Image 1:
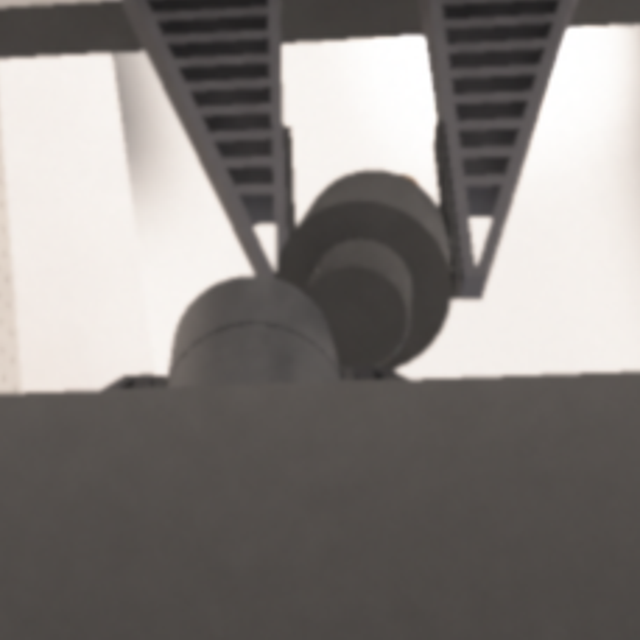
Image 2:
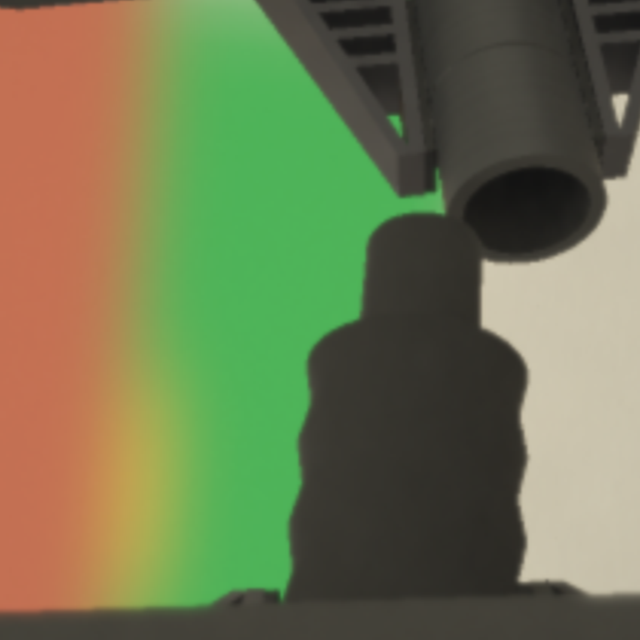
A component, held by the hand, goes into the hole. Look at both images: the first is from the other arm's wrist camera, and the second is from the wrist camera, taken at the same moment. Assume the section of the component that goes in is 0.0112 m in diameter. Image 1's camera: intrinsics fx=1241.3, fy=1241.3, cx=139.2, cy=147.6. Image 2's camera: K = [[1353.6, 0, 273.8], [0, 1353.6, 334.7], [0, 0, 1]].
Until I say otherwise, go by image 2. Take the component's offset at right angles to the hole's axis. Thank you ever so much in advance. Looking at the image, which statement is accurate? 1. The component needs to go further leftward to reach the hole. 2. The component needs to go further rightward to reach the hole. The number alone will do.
2

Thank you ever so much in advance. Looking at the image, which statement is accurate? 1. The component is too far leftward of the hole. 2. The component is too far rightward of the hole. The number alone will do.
1

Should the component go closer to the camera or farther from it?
Farther

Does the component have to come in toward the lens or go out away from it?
out

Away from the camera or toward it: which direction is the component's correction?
Away from the camera.

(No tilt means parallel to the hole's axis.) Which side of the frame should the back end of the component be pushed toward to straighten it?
Right

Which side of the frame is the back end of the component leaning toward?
Left

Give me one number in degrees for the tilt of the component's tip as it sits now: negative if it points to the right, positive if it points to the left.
-9°

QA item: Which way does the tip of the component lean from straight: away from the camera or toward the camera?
The tip leans 3° toward the camera.
